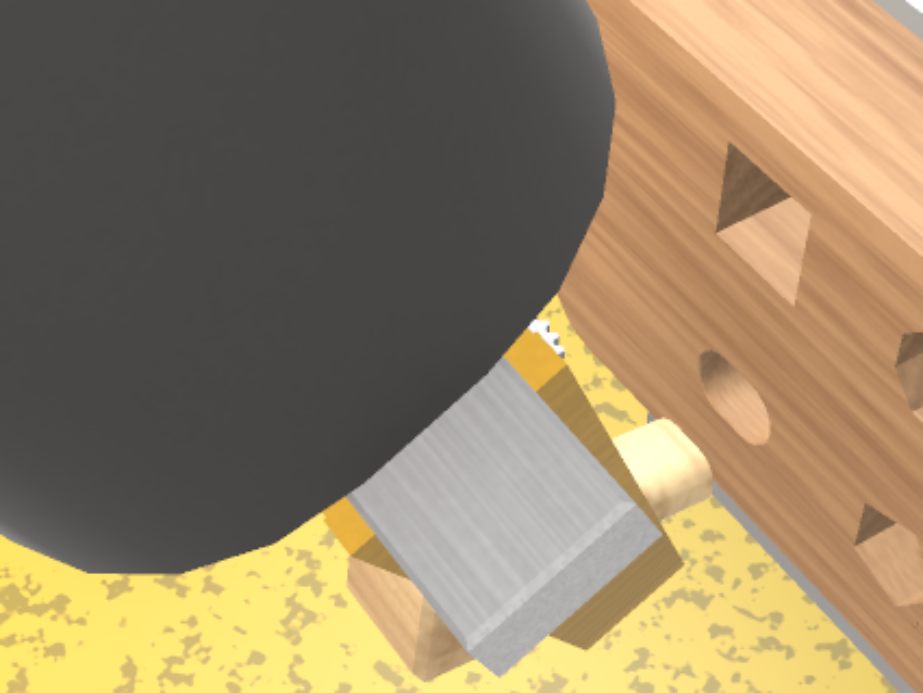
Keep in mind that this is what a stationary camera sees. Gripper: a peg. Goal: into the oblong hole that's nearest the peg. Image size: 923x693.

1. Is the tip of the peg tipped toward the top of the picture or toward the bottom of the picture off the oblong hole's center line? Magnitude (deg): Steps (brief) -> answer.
Tip at (682, 459)
30 mm back along its center line: (459, 555)
If it were straight, that would be at (459, 576)
The difference has a component of 17.7 px toward the top of the picture
At about 9.41 px/mm, that's 17.7 / 9.41 = 1.9 mm
Its tail end leans asin(1.9 / 30) = 4° that way, so its tip points toward the bottom of the picture
=> Down, 4°

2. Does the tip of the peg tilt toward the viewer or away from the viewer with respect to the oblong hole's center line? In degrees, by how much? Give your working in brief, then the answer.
Tip at (682, 459)
30 mm back along its center line: (459, 555)
If it were straight, that would be at (459, 576)
The difference has a component of 8.5 px toward the viewer
At about 3.15 px/mm, that's 8.5 / 3.15 = 2.7 mm
Its tail end leans asin(2.7 / 30) = 5° that way, so its tip points away from the viewer
=> Away, 5°

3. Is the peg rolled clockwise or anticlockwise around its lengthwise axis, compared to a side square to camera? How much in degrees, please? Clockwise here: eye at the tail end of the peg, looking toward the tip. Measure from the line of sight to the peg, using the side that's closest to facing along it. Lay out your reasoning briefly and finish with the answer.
Across its tip, its midline runs from (653, 428) to (712, 491)
Square to the camera, that would run from (662, 415) to (702, 503)
So it's rolled about 34° anticlockwise
=> Anticlockwise, 34°

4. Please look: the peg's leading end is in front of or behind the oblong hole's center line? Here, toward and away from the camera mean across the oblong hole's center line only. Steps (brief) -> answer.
Tip at (682, 459), oblong hole at (733, 397)
Gap along the axis ≈ 6.2 mm
Pushed straight in, it lands at (726, 436)
Its miss has a component of 24.1 px away from the viewer
Scale that way ≈ 4.24 px/mm
Offset = 24.1 / 4.24 = 5.7 mm
=> Behind

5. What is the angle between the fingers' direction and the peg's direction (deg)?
56°

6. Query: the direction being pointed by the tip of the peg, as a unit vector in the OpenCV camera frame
[0.84, -0.33, 0.43]

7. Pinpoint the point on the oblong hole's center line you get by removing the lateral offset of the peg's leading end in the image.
(688, 420)
